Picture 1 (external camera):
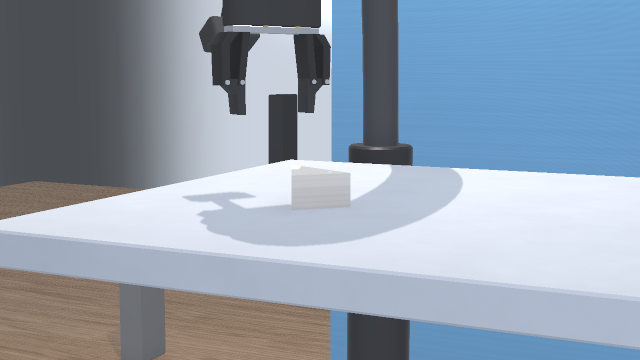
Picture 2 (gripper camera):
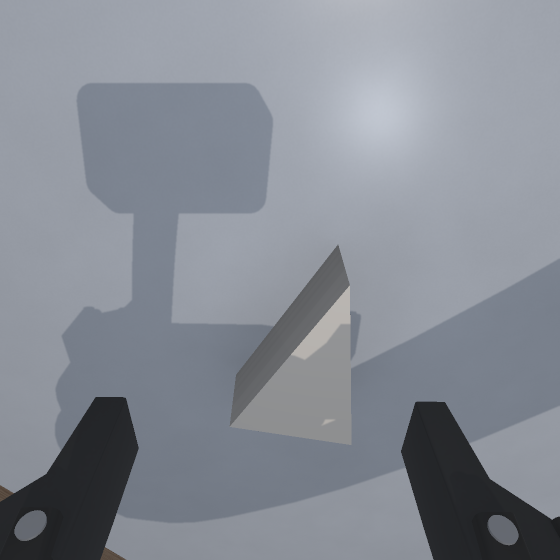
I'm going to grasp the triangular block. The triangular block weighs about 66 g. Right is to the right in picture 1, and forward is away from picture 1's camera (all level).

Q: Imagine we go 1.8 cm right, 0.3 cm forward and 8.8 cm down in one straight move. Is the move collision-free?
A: No.
